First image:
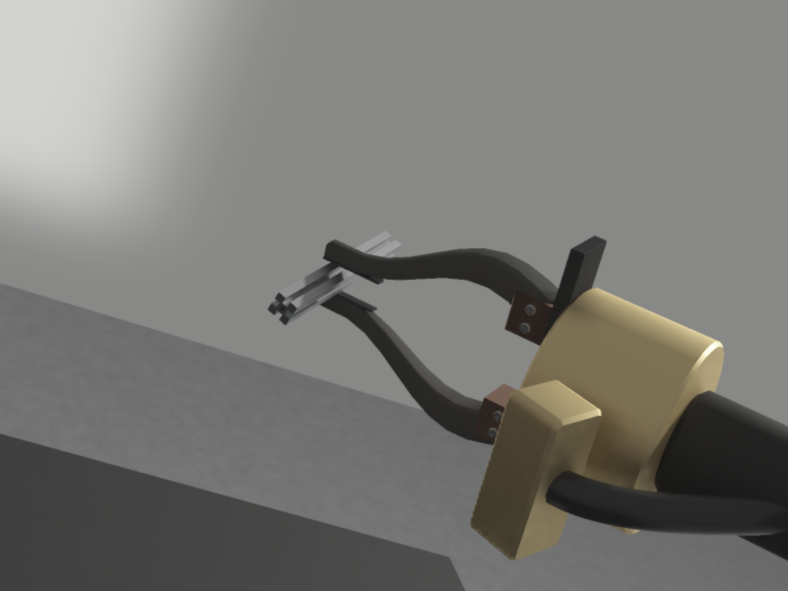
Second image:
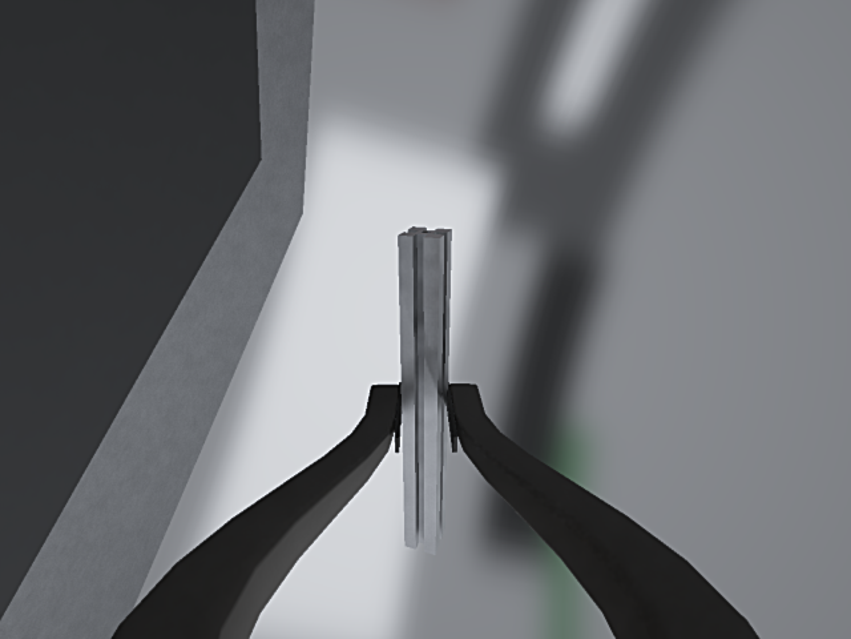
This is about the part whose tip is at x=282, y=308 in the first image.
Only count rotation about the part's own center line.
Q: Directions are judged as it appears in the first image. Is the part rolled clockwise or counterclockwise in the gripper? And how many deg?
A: clockwise, 20°
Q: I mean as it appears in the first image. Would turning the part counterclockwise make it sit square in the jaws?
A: yes
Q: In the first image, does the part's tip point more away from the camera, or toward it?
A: toward
